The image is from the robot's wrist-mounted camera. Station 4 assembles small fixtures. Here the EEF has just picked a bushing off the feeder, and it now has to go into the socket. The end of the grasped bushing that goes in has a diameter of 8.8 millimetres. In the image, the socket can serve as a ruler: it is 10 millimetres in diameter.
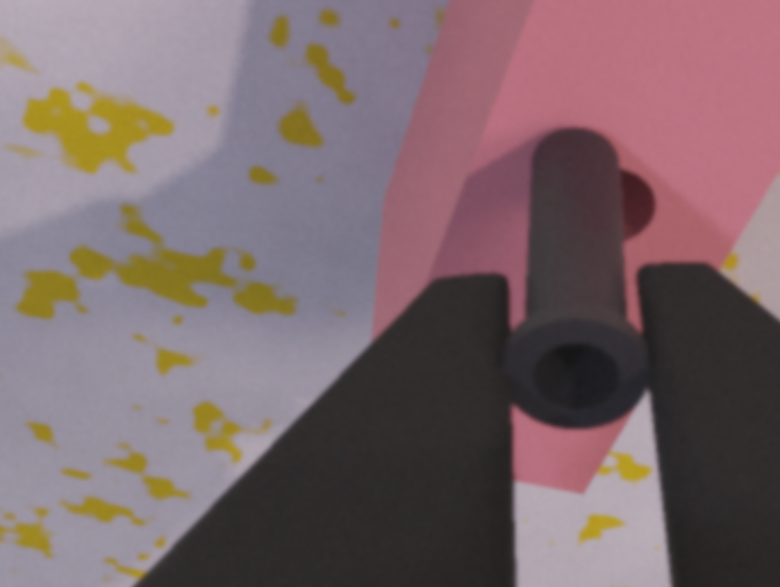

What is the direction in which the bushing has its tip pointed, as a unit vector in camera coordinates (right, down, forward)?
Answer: [-0.05, -0.70, 0.72]
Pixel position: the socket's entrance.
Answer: (607, 207)
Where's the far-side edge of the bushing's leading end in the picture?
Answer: (579, 204)
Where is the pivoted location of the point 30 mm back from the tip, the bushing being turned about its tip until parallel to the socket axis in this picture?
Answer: (593, 388)
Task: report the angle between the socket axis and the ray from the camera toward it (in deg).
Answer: 38 degrees
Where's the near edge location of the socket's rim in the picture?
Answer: (604, 167)
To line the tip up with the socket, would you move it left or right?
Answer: Right
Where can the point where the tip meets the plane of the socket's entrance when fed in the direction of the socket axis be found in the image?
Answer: (574, 156)
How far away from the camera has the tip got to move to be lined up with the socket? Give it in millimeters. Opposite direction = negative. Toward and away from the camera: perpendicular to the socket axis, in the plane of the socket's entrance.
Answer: 7
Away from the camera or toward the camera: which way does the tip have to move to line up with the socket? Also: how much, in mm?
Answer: Away, 7 mm
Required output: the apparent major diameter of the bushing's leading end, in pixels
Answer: 89 px
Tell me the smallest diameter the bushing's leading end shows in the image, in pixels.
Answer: 77 px
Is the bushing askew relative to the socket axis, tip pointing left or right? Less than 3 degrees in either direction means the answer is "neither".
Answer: neither
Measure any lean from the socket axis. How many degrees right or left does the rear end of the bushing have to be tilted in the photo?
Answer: 2° right.
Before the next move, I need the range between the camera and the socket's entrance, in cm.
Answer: 12.7 cm
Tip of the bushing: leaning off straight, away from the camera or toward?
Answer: Away
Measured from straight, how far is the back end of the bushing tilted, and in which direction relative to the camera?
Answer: 5°, toward the camera
